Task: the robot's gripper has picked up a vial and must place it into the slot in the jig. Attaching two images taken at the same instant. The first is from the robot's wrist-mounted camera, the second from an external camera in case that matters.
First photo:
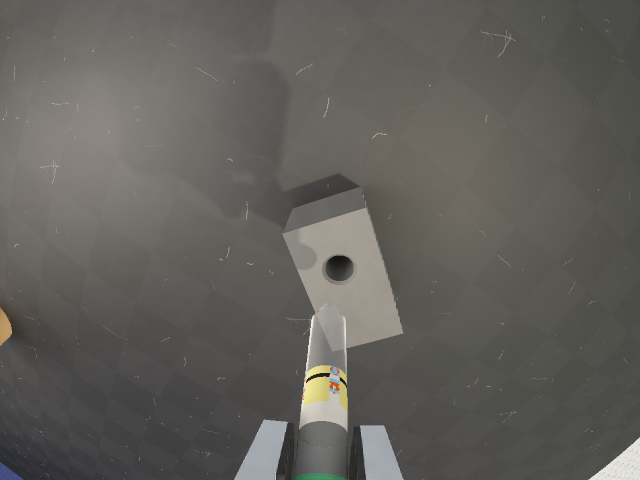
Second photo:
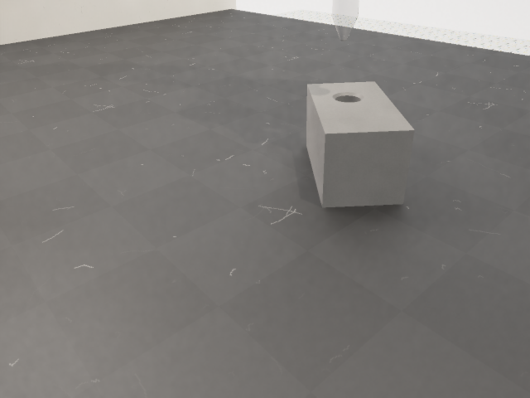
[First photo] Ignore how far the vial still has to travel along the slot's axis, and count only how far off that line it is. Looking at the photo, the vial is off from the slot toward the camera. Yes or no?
No
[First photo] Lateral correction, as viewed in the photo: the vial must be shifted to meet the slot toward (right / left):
Right
